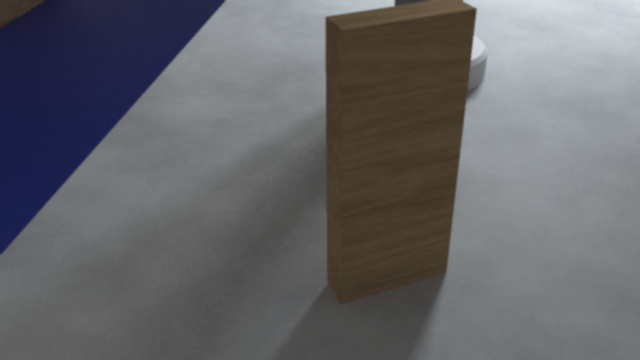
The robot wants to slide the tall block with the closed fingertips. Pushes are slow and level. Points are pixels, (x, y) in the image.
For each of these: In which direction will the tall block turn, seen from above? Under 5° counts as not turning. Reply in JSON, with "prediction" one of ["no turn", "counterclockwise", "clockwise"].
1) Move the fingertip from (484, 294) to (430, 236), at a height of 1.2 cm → {"prediction": "counterclockwise"}
